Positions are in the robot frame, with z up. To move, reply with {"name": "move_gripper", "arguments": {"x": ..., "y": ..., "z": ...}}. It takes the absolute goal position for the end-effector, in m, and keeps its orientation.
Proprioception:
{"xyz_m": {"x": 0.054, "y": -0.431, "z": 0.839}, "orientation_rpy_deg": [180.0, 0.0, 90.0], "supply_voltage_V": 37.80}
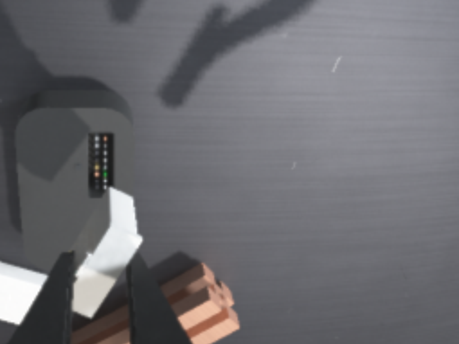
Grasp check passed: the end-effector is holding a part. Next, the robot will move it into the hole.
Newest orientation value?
[180.0, 0.0, 90.0]
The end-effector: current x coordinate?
0.054
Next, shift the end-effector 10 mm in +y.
{"name": "move_gripper", "arguments": {"x": 0.054, "y": -0.421, "z": 0.839}}
